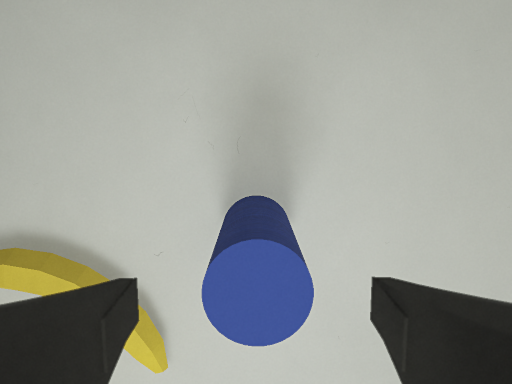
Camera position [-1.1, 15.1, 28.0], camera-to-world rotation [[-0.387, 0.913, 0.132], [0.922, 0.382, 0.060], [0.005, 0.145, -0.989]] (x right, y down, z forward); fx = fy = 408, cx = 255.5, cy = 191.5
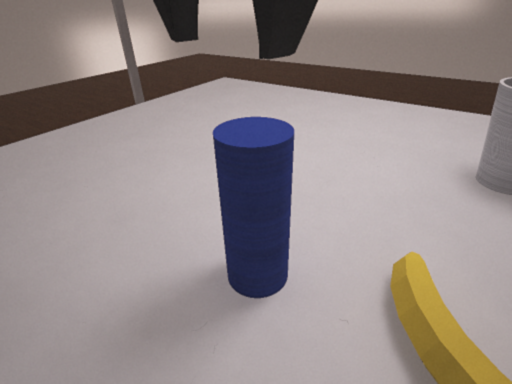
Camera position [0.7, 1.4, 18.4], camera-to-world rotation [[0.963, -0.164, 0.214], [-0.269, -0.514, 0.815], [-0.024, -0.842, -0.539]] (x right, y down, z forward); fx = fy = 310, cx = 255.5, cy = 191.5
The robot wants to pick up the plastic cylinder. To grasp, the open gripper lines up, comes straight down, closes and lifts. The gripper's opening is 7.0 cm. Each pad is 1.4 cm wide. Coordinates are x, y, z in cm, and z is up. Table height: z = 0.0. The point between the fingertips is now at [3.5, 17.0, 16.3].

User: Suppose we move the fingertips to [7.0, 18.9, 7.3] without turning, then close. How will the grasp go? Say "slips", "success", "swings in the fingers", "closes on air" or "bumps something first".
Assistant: success
